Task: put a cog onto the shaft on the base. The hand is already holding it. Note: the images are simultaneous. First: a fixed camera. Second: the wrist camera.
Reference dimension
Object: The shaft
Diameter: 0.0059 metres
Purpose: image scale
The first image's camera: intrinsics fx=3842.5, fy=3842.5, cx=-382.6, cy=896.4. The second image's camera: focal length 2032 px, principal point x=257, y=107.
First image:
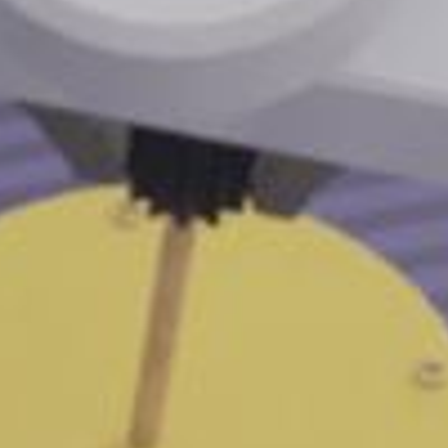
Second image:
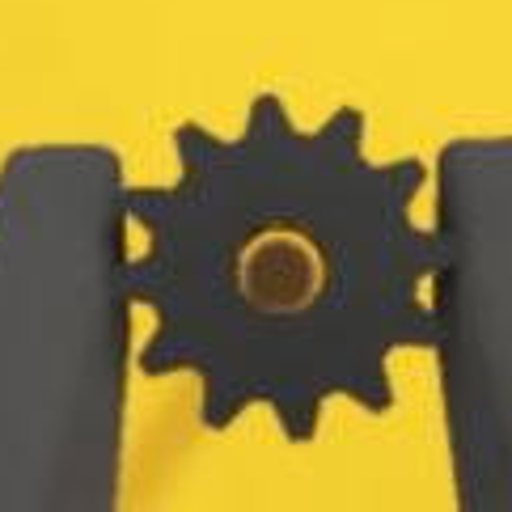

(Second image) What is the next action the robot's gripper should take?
It's lined up and straight, so slide it straight on.
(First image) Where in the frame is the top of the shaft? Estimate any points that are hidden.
x=185, y=199
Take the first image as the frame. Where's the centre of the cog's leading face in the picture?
x=188, y=181
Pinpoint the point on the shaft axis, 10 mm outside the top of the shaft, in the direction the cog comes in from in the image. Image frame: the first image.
x=192, y=158
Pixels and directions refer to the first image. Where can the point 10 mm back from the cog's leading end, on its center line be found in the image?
x=196, y=139
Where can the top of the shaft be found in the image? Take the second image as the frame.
x=280, y=275
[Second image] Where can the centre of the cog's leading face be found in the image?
x=280, y=272
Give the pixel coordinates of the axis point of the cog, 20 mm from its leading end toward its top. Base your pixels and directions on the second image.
x=282, y=267
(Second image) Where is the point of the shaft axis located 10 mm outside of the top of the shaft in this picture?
x=280, y=273
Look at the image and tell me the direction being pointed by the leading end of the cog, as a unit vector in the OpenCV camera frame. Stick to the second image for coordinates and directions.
[0.00, 0.10, 1.00]
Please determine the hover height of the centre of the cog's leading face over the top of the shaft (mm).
4.2 mm
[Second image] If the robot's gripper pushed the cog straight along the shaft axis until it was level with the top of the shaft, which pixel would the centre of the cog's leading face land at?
x=280, y=273
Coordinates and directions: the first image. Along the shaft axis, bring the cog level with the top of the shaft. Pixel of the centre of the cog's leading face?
x=185, y=199
